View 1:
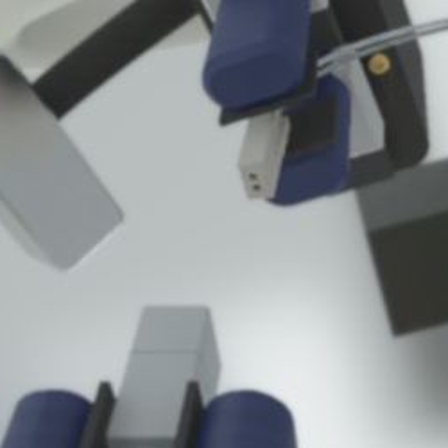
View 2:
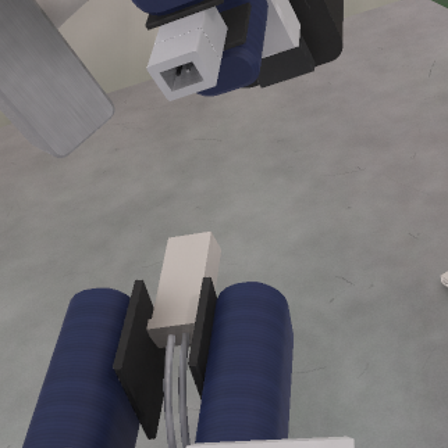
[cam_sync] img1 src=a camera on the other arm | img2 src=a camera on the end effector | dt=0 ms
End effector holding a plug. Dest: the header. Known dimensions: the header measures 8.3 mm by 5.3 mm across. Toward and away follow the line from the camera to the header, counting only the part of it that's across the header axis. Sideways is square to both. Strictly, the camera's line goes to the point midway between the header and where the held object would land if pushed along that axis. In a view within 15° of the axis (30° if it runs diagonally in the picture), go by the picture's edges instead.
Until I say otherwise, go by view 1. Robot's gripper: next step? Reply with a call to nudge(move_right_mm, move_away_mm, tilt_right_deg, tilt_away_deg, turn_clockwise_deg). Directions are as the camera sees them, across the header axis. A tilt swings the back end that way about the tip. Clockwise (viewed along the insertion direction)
nudge(-6.1, -7.7, -2, 1, -8)
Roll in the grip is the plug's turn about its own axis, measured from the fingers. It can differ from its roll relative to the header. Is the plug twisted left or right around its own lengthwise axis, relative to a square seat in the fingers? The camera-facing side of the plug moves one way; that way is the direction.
right
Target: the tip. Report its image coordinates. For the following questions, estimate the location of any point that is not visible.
(255,182)
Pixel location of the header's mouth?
(183,338)
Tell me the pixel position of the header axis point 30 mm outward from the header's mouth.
(212,212)
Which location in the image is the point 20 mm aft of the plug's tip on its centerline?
(269,123)
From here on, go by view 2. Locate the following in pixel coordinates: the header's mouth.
(181,76)
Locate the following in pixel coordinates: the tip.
(195,242)
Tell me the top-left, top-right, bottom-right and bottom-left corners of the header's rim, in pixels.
(159,72), (192,61), (204,80), (171,91)
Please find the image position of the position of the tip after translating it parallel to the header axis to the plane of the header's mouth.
(226,77)
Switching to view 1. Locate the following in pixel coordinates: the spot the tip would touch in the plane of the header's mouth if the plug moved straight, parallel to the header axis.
(217,382)
